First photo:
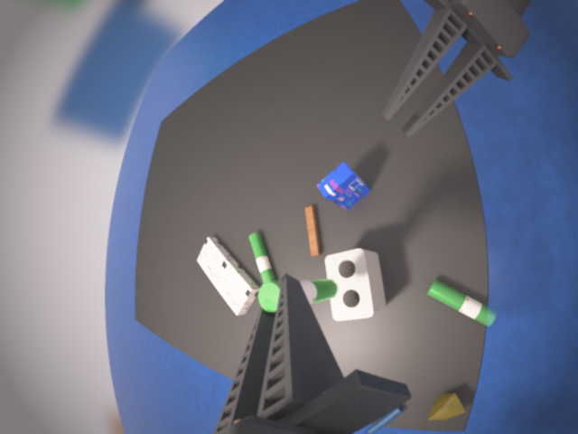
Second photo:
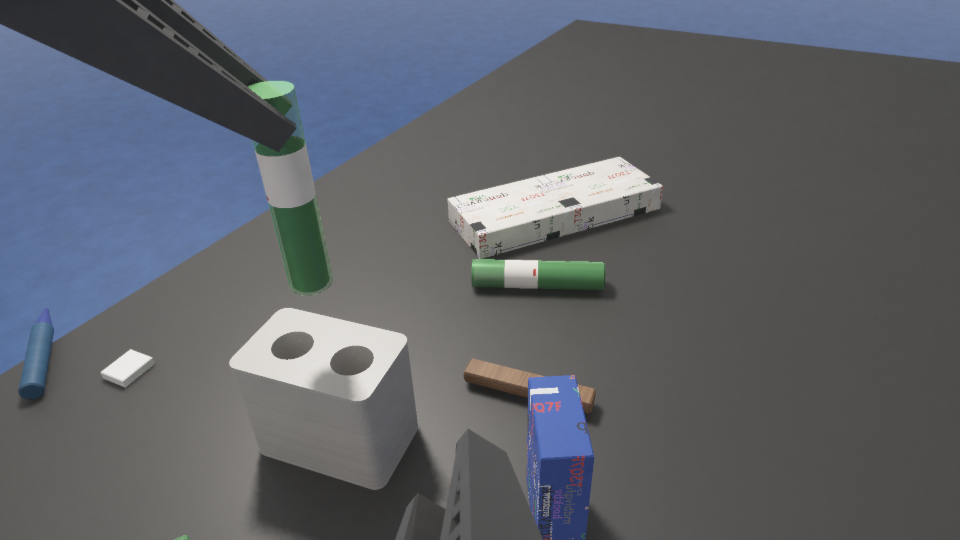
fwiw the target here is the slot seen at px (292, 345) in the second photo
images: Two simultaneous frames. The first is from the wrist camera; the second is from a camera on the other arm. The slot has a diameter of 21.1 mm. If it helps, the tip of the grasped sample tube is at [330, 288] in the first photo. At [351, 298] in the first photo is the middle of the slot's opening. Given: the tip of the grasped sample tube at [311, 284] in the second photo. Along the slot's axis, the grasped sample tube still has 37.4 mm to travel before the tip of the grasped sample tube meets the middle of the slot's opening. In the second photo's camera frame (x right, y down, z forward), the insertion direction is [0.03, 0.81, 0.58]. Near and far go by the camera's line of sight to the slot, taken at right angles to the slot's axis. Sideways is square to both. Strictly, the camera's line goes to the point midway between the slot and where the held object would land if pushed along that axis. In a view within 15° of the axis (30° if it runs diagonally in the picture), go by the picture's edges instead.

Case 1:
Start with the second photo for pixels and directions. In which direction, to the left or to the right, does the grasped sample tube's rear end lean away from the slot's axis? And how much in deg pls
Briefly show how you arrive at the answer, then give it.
Tip at [311, 284]
50 mm back along its center line: [290, 188]
If it were straight, that would be at [290, 188]
The difference has a component of 0.0 px to the left
At about 2.45 px/mm, that's 0.0 / 2.45 = 0.0 mm
Its rear end leans asin(0.0 / 50) = 0° that way
=> 0°
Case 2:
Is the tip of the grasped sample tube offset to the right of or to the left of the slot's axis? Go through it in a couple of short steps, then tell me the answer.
Tip at [311, 284], slot at [292, 345]
Gap along the axis ≈ 37.4 mm
Pushed straight in, it lands at [325, 343]
Its miss has a component of 32.2 px to the right
Scale that way ≈ 2.08 px/mm
Offset = 32.2 / 2.08 = 15.5 mm
=> right
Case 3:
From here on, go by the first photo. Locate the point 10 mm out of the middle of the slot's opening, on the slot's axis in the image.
[347, 299]
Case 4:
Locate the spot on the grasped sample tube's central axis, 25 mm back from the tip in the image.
[318, 290]
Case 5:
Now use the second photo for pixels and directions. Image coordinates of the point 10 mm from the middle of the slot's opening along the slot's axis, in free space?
[288, 330]
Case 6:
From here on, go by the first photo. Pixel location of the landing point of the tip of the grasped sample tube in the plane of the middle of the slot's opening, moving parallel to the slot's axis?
[344, 286]
